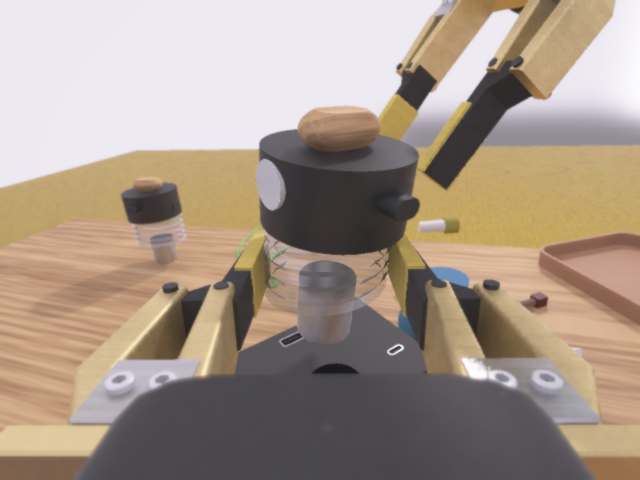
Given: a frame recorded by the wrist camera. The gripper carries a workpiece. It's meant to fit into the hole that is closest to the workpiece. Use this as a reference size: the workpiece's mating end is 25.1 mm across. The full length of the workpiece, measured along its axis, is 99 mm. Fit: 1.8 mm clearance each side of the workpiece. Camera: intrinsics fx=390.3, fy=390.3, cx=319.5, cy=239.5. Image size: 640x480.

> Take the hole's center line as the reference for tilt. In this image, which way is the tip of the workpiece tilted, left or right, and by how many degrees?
Left, 4.7 degrees
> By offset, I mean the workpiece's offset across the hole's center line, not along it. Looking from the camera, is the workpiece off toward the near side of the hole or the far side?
Far side
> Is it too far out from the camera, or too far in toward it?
Too far out from the camera, 7 mm.
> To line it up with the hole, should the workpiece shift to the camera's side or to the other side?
the camera's side
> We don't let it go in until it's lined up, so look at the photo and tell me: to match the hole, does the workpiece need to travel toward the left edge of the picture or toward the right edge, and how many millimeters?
Toward the right edge, 6 mm
